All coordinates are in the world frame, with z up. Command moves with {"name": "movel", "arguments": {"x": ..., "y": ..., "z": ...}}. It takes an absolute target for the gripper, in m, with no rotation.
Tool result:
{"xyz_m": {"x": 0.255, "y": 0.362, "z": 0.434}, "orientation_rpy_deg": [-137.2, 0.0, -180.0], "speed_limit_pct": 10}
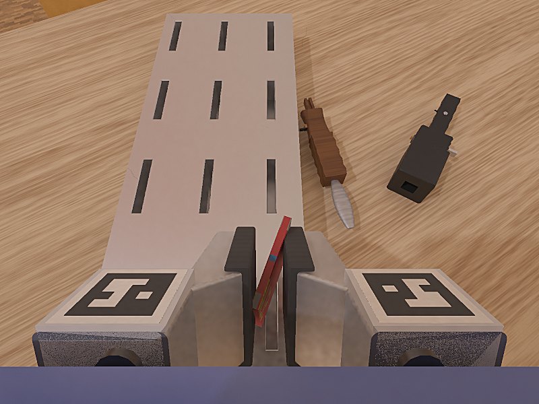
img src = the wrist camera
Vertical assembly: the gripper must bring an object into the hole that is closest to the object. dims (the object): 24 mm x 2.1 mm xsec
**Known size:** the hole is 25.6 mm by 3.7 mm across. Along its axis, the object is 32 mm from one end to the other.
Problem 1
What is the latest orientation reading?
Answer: [-137.2, 0.0, -180.0]
